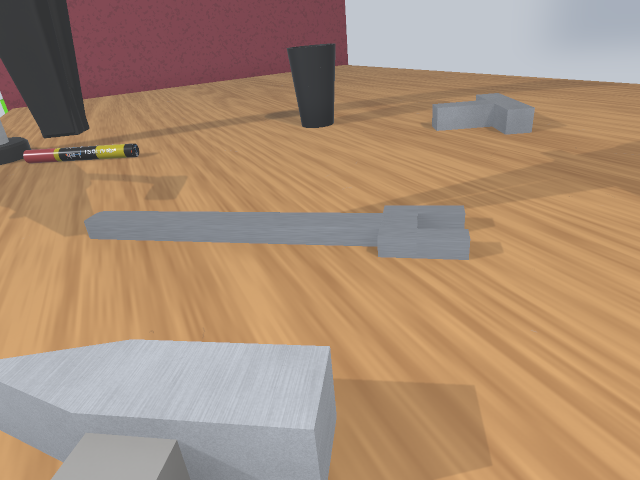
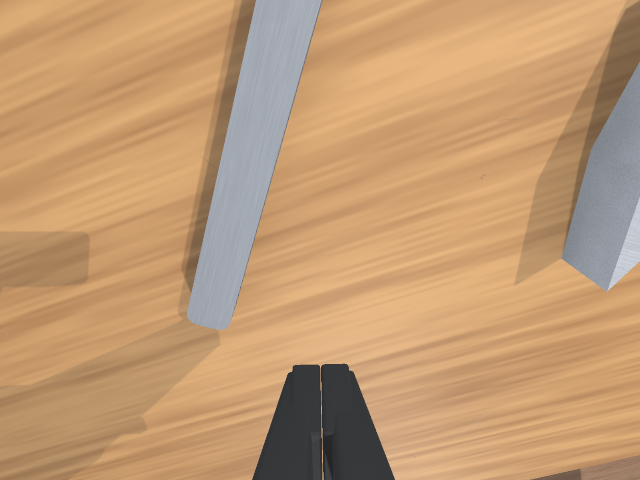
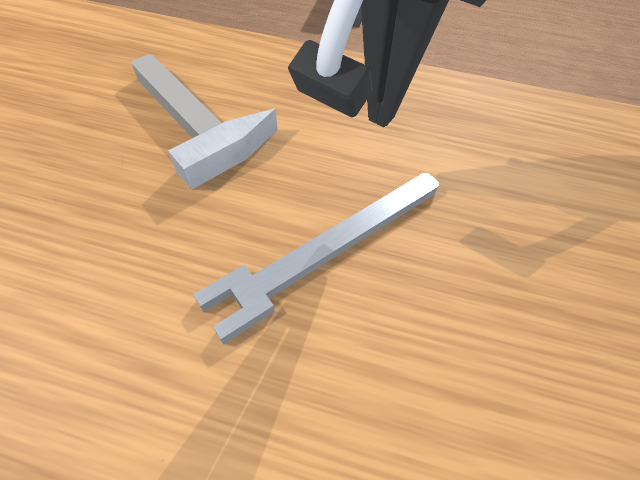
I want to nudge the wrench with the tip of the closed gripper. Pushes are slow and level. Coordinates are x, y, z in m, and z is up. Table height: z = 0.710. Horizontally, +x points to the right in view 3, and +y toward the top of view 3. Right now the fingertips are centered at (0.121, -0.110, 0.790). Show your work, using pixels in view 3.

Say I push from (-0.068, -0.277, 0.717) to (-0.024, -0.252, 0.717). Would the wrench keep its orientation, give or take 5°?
Center of mass: (322, 249)
Path: (147, 327) to (208, 299)
Looking along the push, its line passes 0.002 m left of the center of mass.
That leaves almost no lever to turn it.
Answer: Yes.
